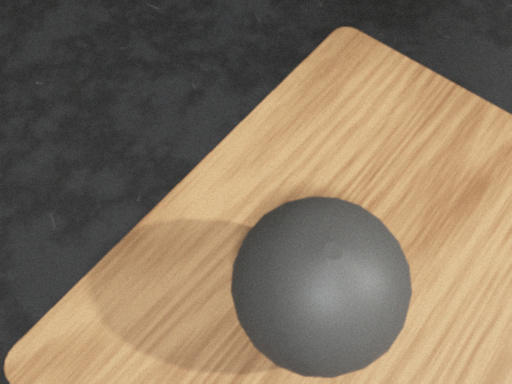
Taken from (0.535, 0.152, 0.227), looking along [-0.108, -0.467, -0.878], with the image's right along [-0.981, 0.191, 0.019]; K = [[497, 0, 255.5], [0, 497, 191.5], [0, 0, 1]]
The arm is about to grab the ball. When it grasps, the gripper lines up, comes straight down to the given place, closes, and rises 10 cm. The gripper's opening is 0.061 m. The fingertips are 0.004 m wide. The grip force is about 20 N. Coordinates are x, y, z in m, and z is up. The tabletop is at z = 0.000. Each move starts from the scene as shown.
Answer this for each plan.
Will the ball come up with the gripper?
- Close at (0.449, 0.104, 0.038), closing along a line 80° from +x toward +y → No.
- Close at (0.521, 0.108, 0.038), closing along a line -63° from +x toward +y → No.
